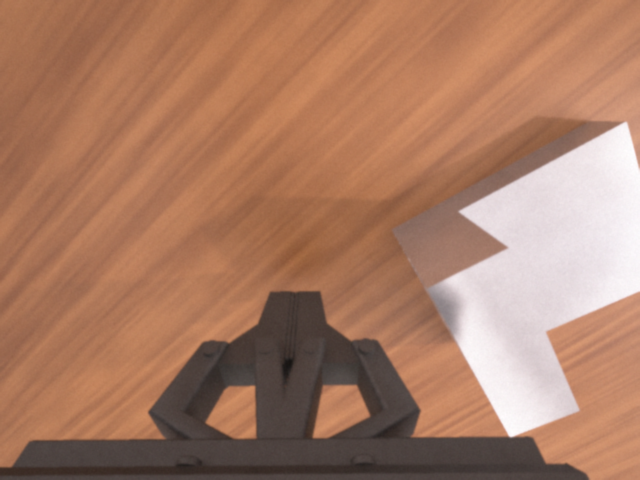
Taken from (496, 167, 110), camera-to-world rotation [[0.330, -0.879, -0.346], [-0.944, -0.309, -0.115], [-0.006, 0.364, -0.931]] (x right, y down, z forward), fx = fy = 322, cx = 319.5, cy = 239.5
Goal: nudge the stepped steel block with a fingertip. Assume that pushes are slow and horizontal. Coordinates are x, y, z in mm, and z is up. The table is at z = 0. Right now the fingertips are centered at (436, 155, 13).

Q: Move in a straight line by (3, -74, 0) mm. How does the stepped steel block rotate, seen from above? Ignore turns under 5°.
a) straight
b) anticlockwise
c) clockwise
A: b

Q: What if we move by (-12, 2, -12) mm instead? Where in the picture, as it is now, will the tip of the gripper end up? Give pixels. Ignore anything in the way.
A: (284, 309)

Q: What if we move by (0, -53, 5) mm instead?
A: (437, 352)
